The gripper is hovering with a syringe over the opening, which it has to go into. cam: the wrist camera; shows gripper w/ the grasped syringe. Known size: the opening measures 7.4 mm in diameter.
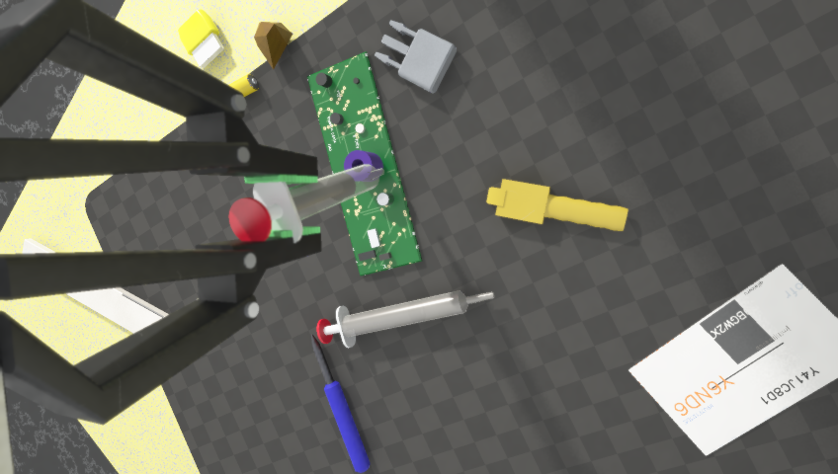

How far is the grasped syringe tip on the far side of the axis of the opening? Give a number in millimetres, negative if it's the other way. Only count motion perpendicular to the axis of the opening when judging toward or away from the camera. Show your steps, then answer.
Leading end at [381, 171], opening at [357, 165]
Gap along the axis ≈ 5.7 mm
Pushed straight in, it lands at [385, 172]
Its miss has a component of 28.4 px nearer to the camera
Scale that way ≈ 1.67 px/mm
Offset = 28.4 / 1.67 = 17.0 mm
So: -17.0
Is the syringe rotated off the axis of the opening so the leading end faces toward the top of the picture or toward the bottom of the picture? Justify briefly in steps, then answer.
Leading end at [381, 171]
50 mm back along its center line: [336, 188]
If it were straight, that would be at [335, 166]
The difference has a component of 21.6 px toward the bottom of the picture
At about 2.32 px/mm, that's 21.6 / 2.32 = 9.3 mm
Its back end leans asin(9.3 / 50) = 11° that way, so its leading end points toward the top of the picture
So: up
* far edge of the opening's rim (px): [351, 165]
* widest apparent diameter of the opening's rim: 13 px
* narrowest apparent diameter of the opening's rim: 12 px
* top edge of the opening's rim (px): [358, 159]
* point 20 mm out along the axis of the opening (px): [340, 163]
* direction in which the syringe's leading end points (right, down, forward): [0.32, -0.27, 0.91]
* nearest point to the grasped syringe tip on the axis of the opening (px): [353, 165]
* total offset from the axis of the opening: 17.1 mm
